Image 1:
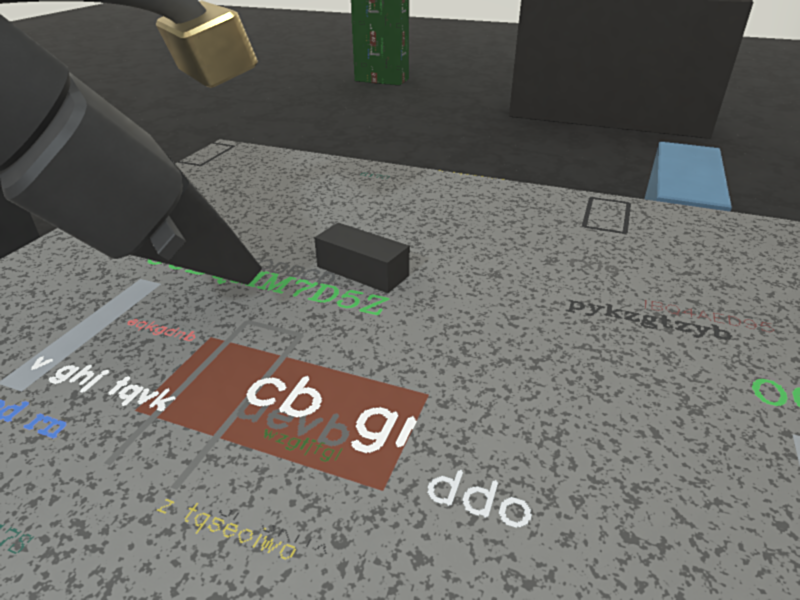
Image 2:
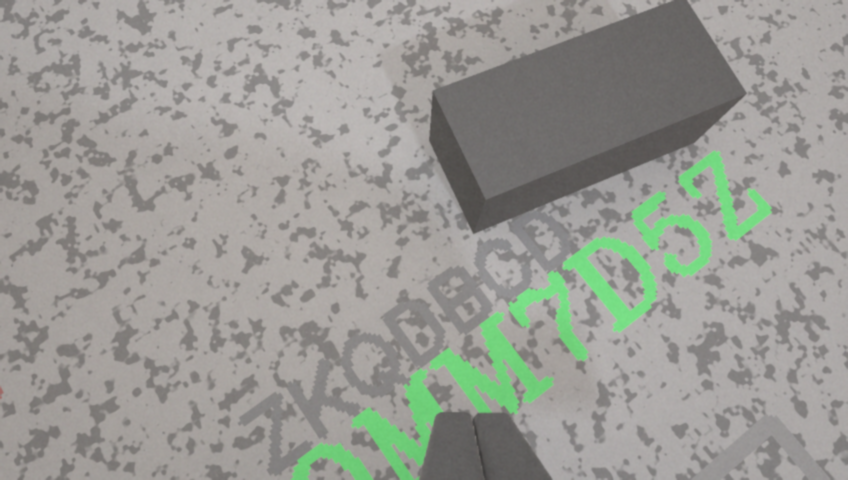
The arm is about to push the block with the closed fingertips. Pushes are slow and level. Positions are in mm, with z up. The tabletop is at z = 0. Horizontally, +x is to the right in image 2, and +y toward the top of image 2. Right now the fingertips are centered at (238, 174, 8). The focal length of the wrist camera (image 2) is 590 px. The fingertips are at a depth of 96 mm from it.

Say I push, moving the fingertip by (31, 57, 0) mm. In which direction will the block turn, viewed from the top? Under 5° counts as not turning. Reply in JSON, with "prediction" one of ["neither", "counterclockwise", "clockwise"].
{"prediction": "counterclockwise"}
